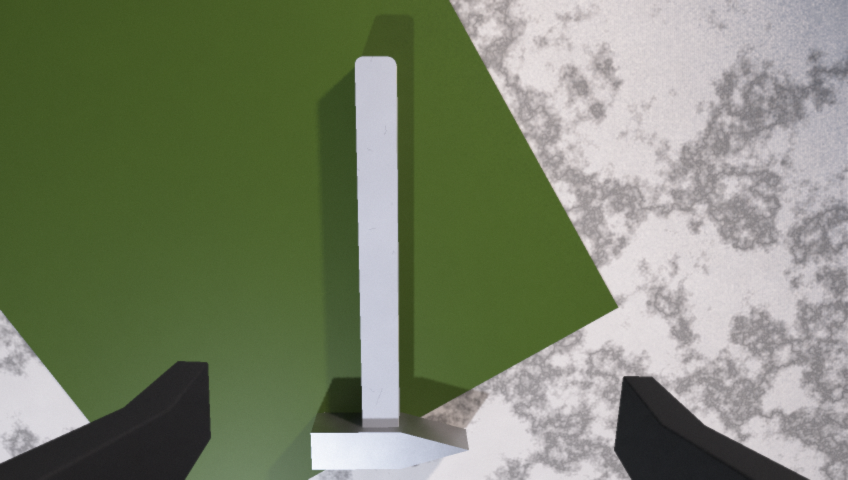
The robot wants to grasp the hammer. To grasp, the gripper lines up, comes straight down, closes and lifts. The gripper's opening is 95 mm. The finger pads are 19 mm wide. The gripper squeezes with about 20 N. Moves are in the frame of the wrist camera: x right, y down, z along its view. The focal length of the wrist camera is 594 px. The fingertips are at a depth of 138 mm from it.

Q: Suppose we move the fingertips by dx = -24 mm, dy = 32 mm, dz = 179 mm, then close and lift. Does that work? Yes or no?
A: Yes

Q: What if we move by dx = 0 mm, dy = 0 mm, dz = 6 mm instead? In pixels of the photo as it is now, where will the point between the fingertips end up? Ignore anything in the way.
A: [417, 400]

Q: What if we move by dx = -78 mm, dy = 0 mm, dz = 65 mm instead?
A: [189, 354]

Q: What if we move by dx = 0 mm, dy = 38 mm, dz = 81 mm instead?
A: [418, 450]

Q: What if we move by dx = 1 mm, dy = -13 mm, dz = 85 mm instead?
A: [420, 309]

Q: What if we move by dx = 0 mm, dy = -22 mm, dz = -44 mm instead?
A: [411, 344]

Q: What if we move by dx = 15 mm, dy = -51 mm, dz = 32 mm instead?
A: [468, 196]

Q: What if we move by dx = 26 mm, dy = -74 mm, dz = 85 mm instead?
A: [489, 147]
